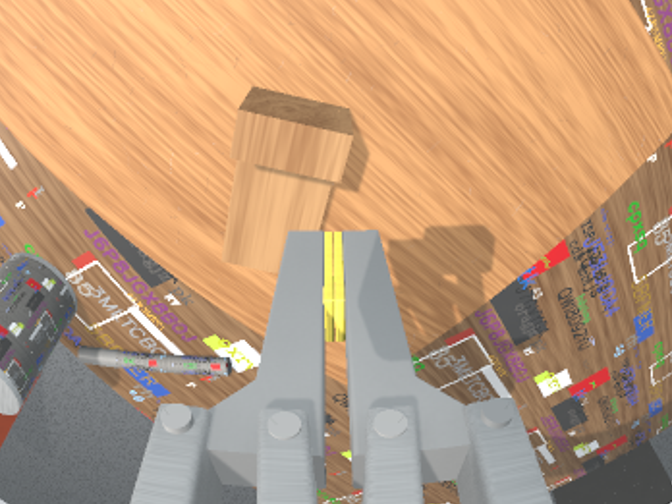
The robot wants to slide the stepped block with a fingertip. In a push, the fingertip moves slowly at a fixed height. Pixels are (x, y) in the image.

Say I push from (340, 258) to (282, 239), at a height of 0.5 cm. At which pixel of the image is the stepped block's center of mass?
(284, 170)

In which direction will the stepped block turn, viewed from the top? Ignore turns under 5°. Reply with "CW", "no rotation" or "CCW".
CW
